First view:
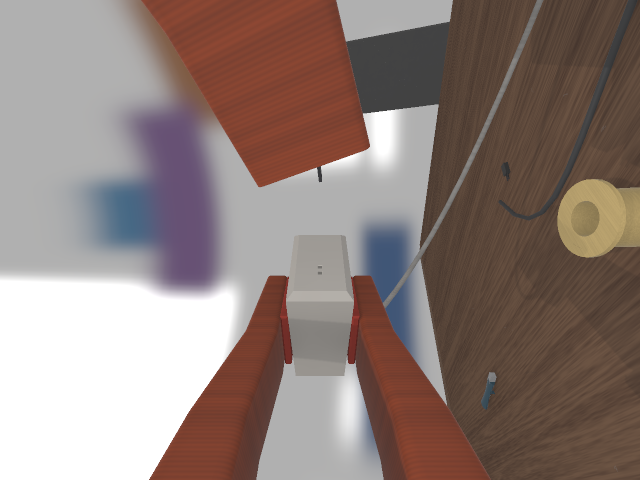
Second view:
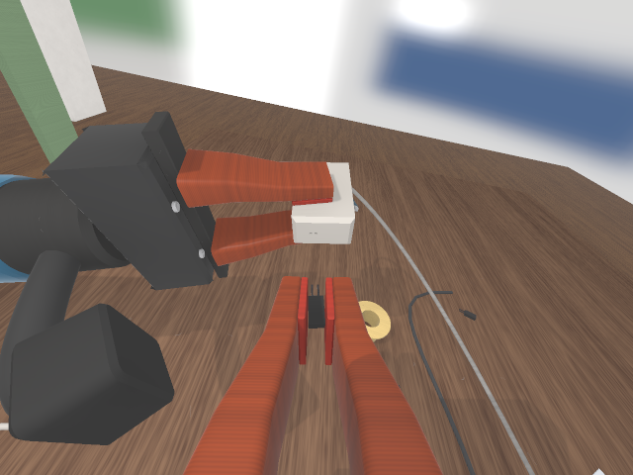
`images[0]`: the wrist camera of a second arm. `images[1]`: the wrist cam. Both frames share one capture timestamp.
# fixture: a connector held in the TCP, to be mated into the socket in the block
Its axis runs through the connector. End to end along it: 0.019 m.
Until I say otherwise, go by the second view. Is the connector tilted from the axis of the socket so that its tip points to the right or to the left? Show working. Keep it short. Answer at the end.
Tip at [314, 285]
10 mm back along its center line: [316, 305]
If it were straight, that would be at [314, 307]
The difference has a component of 1.6 px to the right
At about 2.56 px/mm, that's 1.6 / 2.56 = 0.6 mm
Its back end leans asin(0.6 / 10) = 3° that way, so its tip points to the left
Final answer: Left
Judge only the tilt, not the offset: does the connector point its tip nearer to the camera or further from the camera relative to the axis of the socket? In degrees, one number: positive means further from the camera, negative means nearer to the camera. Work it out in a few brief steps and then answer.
Tip at [314, 285]
10 mm back along its center line: [316, 305]
If it were straight, that would be at [314, 307]
The difference has a component of 1.4 px nearer to the camera
At about 1.16 px/mm, that's 1.4 / 1.16 = 1.2 mm
Its back end leans asin(1.2 / 10) = 7° that way, so its tip points further from the camera
Final answer: 7
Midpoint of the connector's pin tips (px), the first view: [320, 179]
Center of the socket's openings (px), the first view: [319, 269]
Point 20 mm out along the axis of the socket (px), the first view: [319, 214]
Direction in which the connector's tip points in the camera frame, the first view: [0.12, 0.82, 0.57]
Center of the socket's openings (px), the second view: [313, 233]
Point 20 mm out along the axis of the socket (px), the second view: [312, 266]
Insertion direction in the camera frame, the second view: [0.02, -0.75, 0.66]
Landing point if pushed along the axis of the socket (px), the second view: [316, 233]
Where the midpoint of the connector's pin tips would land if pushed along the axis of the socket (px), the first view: [320, 266]
